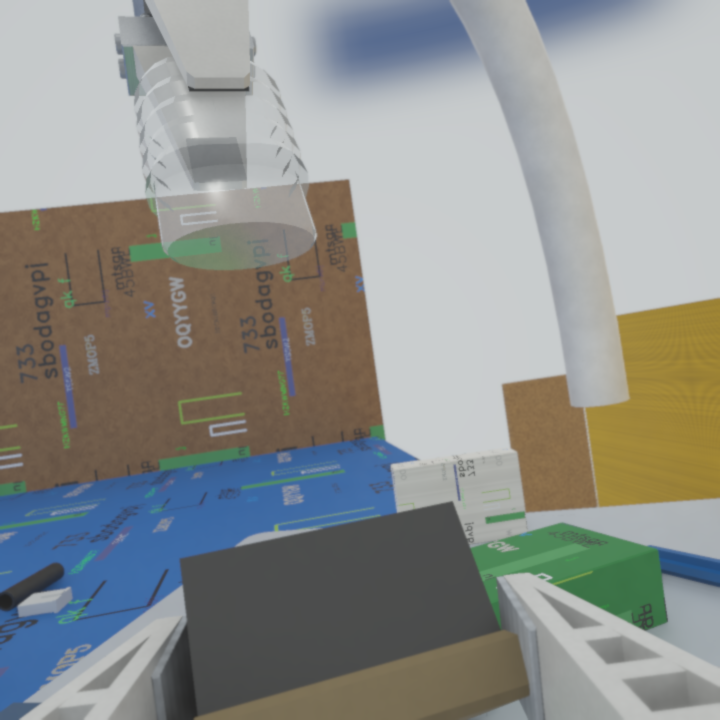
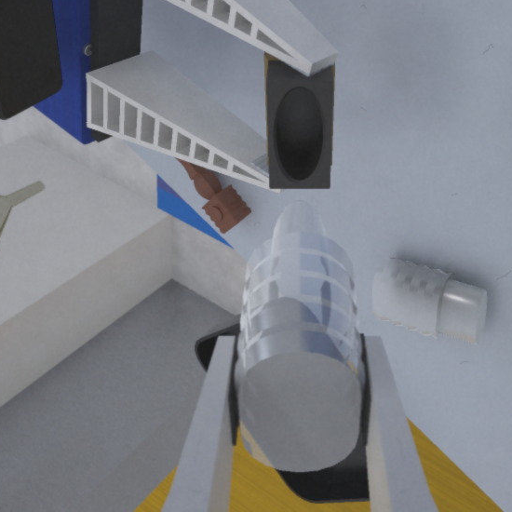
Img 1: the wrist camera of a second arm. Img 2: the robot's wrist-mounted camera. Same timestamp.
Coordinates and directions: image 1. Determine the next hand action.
It's lined up and straight, so push it straight in.

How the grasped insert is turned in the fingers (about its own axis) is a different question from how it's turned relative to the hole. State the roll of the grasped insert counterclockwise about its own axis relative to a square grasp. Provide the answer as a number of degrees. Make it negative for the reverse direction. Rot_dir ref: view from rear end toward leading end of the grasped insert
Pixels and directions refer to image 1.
0
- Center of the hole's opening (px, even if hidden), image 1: x=316, y=553
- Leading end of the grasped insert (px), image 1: x=243, y=246
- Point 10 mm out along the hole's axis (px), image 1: x=302, y=492
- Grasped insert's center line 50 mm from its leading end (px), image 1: x=209, y=103
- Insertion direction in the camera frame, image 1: [0.27, 0.81, -0.53]
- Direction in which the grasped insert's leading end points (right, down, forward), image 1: [0.27, 0.81, -0.53]
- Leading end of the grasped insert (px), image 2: x=299, y=252
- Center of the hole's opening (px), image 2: x=299, y=137
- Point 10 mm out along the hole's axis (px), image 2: x=299, y=151
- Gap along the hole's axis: 65.3 mm
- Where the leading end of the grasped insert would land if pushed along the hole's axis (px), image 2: x=299, y=137
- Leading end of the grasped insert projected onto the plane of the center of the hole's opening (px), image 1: x=316, y=553

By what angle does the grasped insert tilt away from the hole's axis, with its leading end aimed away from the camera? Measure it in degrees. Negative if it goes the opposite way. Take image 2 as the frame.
0
